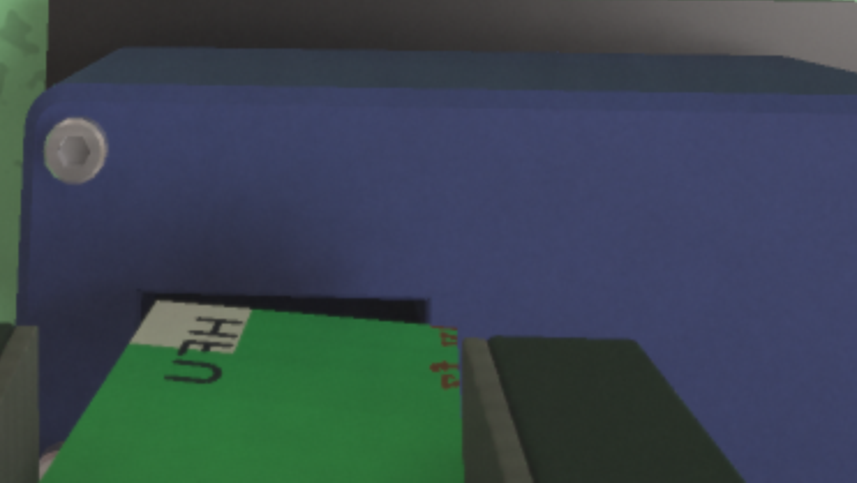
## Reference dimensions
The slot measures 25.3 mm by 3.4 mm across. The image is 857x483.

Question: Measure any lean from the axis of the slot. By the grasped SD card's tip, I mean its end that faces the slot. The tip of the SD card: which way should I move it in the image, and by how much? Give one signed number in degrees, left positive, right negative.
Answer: 8°
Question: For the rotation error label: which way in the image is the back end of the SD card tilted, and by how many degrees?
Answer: Left, 8°
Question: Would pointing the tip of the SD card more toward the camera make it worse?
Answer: Yes
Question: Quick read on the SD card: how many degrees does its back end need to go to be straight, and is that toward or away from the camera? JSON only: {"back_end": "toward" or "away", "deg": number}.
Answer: {"back_end": "toward", "deg": 5}
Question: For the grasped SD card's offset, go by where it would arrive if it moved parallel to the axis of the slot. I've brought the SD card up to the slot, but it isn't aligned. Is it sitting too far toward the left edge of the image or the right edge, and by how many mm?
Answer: The right edge, 1.7 mm
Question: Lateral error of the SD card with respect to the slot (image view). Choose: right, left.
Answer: Right
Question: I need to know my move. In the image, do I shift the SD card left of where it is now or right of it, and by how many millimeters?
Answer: Left of it, 1.7 mm
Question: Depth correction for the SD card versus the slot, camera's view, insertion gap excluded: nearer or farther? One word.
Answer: farther
